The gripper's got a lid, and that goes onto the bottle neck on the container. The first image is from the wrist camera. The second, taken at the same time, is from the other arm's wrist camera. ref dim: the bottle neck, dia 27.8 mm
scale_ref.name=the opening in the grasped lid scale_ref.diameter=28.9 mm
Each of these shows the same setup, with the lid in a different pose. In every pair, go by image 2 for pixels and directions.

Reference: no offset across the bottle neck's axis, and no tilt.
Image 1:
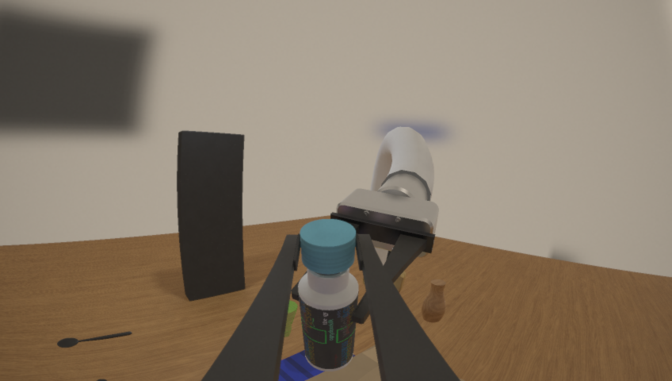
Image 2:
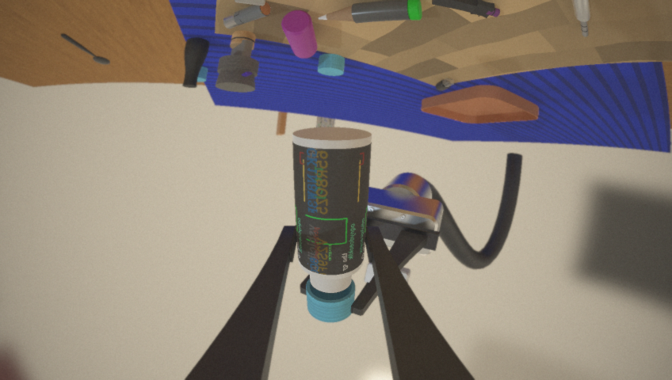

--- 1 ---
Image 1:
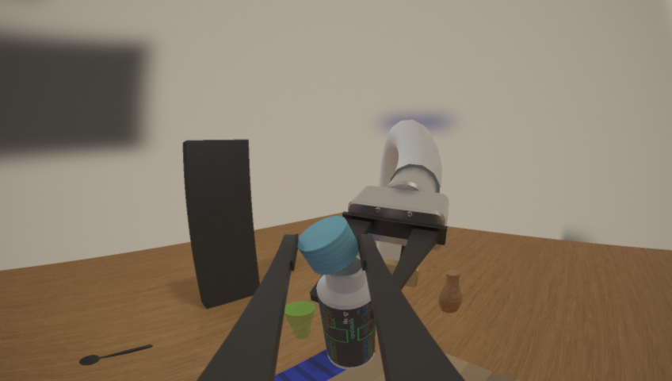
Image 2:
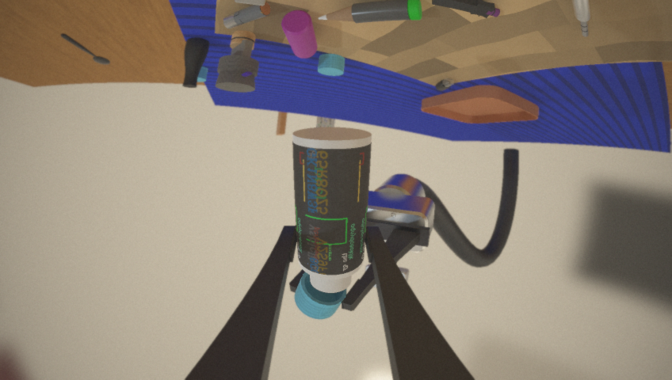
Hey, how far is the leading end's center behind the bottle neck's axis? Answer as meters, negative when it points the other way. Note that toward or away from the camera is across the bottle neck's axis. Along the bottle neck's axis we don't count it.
0.0041

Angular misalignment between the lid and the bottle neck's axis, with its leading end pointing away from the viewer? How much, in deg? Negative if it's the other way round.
-11

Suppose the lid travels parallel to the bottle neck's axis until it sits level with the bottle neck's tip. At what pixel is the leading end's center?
[324, 275]

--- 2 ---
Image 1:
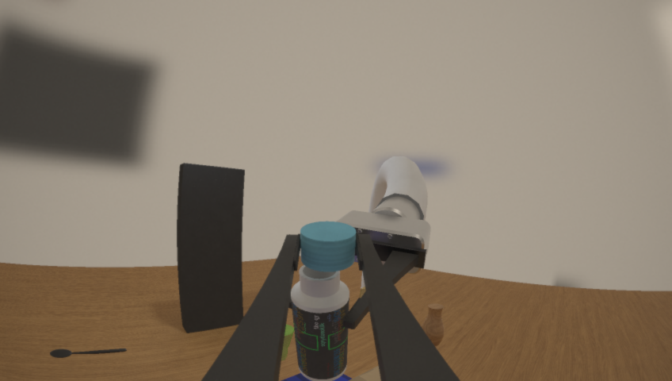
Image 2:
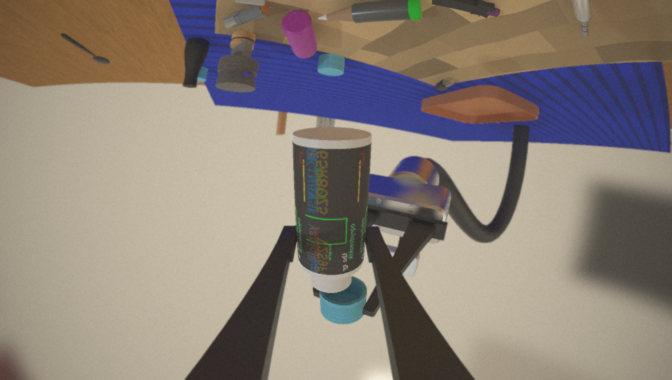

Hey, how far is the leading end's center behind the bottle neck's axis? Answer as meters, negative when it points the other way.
0.0050

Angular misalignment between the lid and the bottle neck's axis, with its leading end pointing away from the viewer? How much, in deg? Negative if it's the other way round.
1

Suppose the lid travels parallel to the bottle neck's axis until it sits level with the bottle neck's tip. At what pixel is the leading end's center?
[343, 275]

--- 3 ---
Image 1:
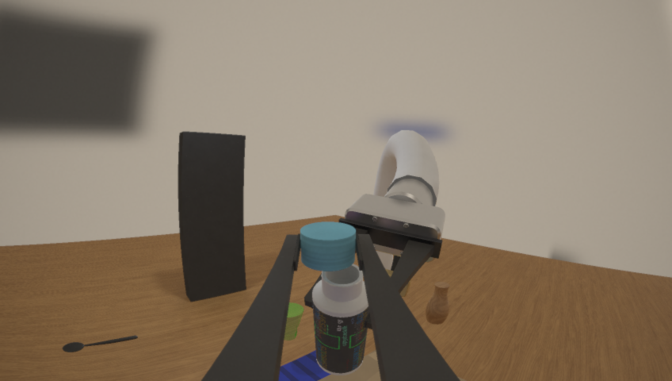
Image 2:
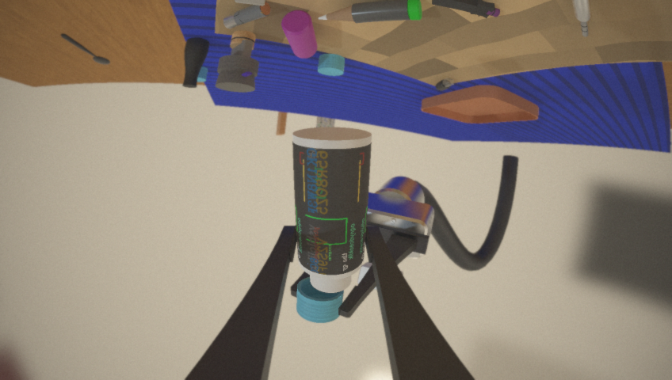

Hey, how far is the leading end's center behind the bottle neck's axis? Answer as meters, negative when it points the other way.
0.0067

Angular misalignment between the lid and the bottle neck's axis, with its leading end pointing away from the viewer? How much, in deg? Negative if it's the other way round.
9

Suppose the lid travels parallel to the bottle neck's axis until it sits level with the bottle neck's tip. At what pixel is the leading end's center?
[320, 273]

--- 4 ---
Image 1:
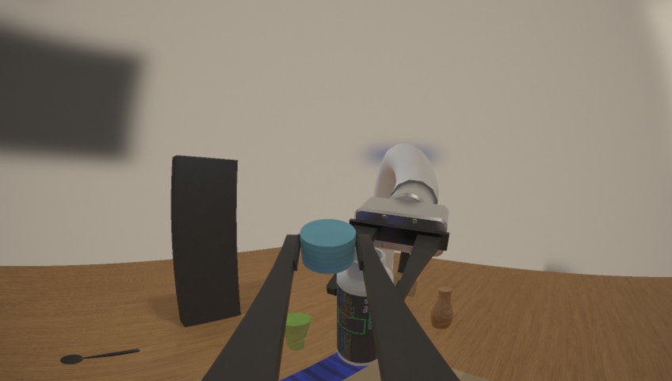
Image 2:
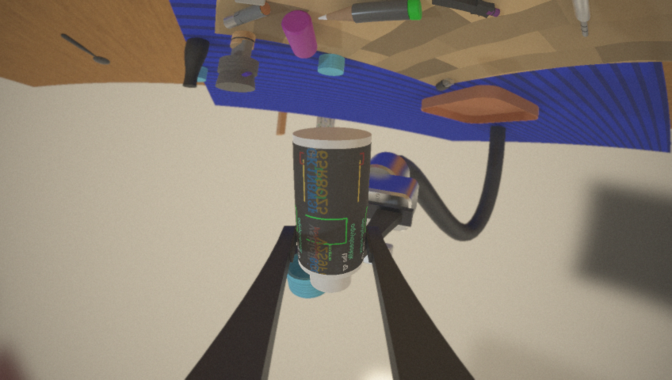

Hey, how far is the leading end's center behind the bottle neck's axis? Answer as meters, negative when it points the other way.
0.0247

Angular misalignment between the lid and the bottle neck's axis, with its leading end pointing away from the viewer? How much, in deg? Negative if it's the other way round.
-5

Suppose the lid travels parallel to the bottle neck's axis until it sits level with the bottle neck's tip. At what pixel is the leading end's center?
[306, 258]
